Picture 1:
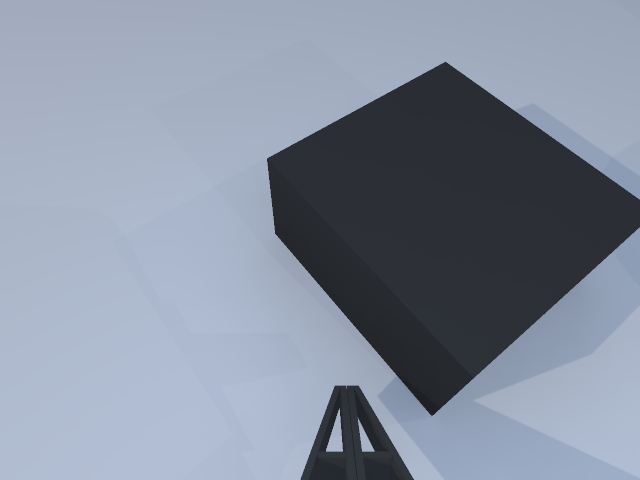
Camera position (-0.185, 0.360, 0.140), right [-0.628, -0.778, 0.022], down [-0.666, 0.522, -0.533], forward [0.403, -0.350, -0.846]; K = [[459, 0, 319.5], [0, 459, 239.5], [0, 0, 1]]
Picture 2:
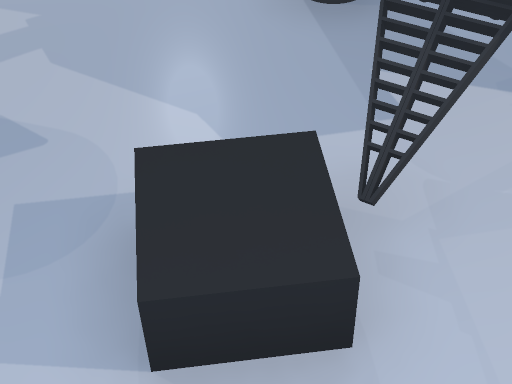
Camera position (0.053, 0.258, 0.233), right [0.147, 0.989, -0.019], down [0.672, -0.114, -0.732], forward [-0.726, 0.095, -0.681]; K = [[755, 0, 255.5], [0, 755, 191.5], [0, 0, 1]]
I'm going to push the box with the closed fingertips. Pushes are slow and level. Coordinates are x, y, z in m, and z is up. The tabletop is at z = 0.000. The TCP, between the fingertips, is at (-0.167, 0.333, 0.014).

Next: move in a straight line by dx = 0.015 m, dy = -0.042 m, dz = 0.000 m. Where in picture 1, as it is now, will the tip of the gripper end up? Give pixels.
(416, 271)

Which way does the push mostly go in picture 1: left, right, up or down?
up

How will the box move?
It slides along with almost no turn.
